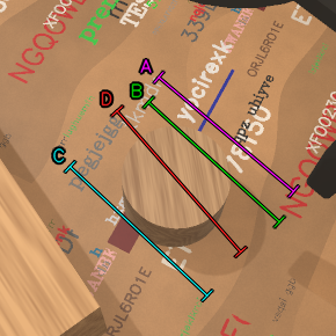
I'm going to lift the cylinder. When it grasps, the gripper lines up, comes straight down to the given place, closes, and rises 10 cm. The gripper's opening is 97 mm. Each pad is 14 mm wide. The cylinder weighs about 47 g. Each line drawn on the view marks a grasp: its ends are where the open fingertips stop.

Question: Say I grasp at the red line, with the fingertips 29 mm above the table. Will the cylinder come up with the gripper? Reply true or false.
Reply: true
